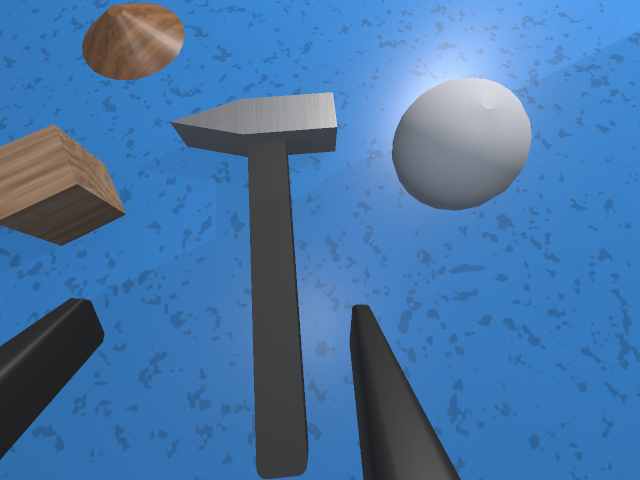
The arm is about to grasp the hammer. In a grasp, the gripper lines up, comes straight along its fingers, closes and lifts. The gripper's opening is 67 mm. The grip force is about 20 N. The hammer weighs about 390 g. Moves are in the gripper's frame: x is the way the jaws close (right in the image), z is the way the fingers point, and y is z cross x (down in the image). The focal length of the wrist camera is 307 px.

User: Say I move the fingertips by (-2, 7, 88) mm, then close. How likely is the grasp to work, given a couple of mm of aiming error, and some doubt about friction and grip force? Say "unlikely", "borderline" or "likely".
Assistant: unlikely
